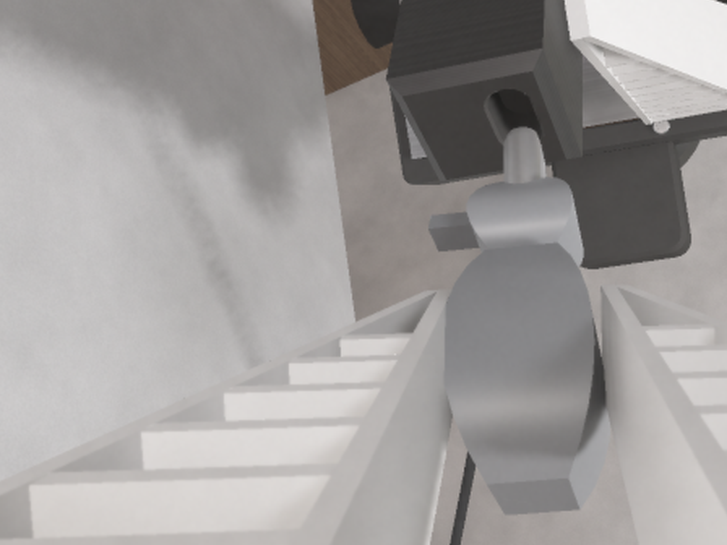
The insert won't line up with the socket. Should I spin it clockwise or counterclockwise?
Spin it 8° counterclockwise.
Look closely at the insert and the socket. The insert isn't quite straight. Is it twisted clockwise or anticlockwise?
clockwise
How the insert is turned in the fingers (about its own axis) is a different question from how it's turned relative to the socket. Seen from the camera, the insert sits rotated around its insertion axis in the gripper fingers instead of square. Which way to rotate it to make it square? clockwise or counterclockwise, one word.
clockwise
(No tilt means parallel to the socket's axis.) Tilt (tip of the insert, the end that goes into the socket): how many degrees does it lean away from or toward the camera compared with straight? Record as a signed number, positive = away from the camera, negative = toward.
-7°
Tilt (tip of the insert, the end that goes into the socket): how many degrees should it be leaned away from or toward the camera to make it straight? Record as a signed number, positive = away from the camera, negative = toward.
7°
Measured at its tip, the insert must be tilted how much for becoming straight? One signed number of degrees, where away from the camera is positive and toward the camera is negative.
+7°
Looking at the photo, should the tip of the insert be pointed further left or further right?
It should be pointed further right.
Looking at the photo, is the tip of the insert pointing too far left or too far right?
It's pointing too far left.
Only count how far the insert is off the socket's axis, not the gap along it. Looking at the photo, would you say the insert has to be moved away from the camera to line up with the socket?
Yes
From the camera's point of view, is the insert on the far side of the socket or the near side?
The near side
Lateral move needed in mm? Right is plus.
-2 mm
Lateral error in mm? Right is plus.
2 mm
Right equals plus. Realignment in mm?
-2 mm
